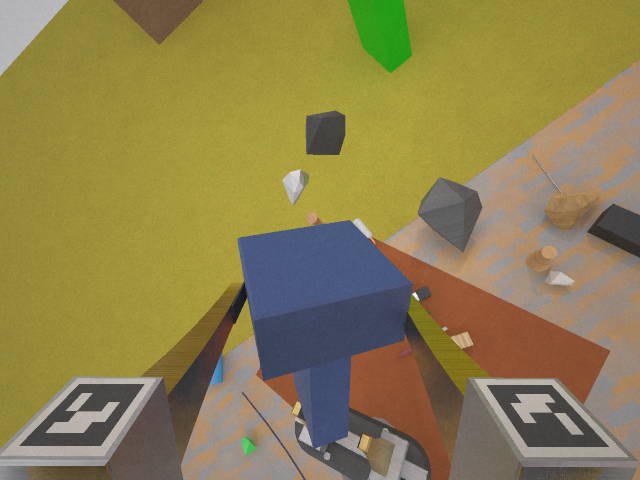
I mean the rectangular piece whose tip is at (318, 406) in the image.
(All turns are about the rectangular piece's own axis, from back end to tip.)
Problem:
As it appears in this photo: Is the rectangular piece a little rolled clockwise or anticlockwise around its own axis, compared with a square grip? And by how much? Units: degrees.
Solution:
18° anticlockwise
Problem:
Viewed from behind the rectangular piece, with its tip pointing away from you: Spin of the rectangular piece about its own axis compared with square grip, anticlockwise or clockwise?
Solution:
Anticlockwise
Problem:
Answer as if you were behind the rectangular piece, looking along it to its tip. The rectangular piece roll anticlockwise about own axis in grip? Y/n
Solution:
Yes
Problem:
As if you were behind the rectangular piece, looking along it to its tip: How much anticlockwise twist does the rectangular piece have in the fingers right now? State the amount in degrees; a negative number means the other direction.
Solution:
18
